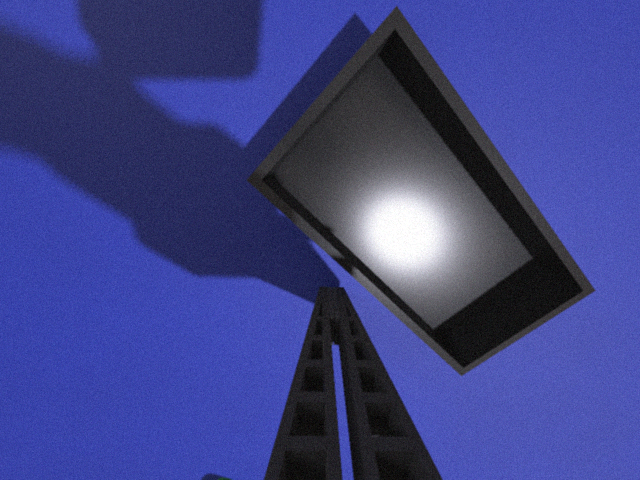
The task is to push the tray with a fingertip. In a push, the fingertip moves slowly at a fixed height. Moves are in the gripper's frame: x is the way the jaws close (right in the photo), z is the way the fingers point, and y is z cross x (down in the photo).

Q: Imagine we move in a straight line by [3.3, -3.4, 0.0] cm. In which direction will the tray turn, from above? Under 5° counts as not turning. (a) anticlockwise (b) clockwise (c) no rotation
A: c
